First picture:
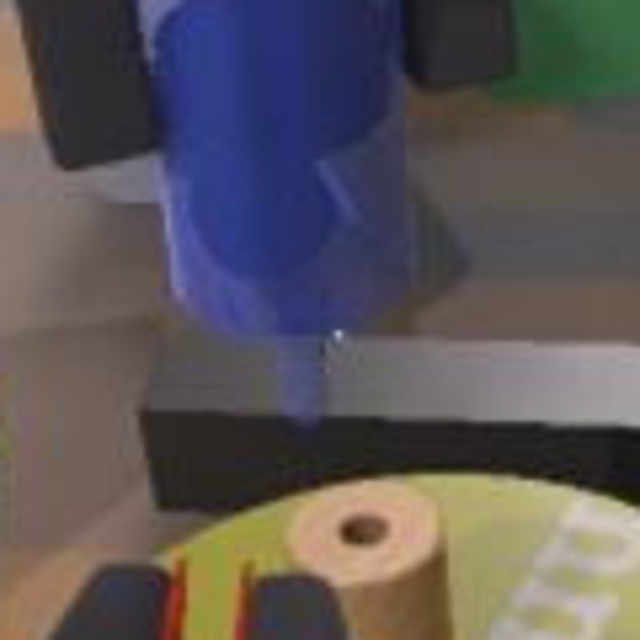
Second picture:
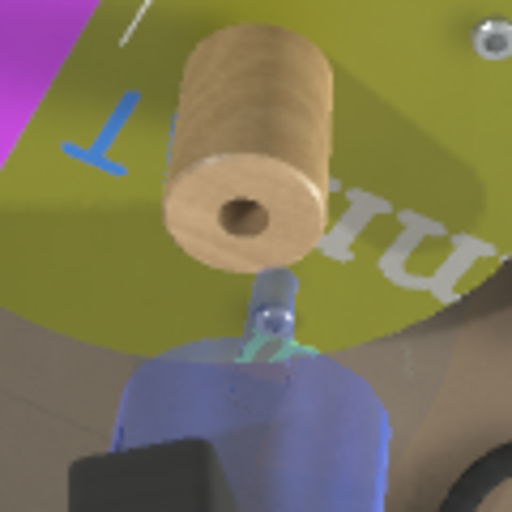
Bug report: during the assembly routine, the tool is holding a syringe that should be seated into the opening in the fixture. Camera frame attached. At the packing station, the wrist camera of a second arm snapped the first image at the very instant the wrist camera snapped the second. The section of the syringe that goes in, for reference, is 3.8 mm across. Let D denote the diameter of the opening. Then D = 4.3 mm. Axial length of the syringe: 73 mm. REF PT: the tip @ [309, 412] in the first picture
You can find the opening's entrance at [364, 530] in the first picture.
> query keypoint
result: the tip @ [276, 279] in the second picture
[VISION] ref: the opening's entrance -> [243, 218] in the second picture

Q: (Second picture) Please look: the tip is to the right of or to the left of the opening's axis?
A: Right
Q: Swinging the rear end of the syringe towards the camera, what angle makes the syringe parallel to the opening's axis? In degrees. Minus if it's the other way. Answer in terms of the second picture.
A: 1
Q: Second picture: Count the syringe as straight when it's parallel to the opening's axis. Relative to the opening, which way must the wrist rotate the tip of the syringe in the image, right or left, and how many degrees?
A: Left, 2 degrees
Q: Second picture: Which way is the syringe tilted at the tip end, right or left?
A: Right
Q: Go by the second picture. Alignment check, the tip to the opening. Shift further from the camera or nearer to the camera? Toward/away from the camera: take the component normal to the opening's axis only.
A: Further
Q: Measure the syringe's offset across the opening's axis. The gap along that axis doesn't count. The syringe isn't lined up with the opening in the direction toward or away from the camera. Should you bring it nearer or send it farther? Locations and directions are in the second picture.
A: Farther
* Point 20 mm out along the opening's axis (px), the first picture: [342, 333]
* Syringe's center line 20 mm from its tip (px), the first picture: [288, 207]
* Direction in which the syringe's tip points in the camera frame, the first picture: [0.06, 0.77, 0.64]
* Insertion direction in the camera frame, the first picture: [0.08, 0.79, 0.61]
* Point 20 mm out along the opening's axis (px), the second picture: [222, 403]
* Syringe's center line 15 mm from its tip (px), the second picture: [252, 433]
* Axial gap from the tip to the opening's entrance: 10.3 mm
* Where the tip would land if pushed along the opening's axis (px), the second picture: [283, 188]
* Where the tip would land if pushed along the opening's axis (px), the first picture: [321, 509]
